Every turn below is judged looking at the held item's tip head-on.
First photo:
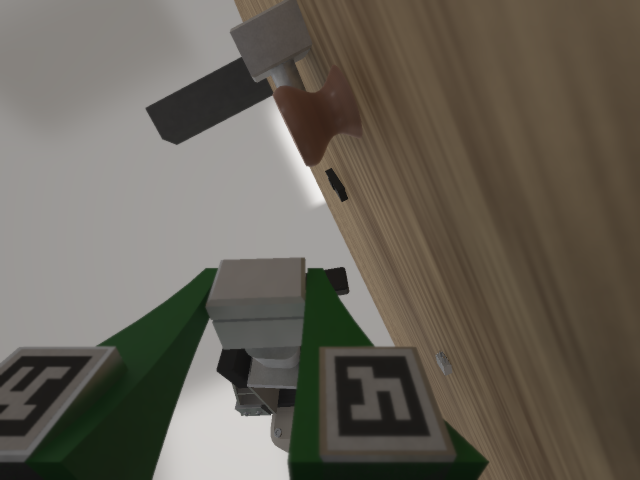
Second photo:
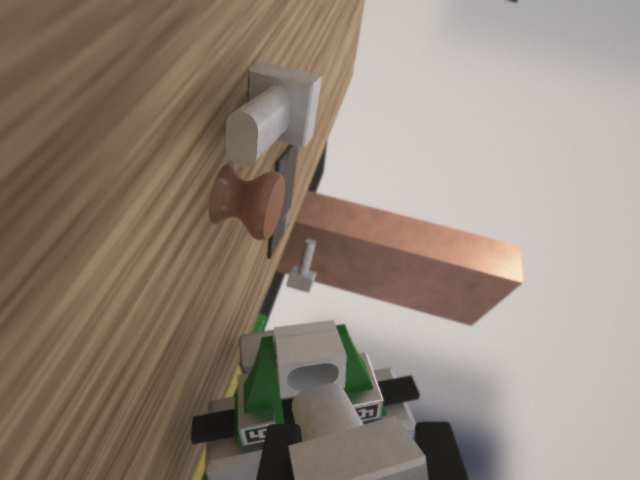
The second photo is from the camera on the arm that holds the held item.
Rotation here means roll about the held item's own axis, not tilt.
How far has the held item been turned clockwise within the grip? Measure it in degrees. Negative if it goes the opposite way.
5
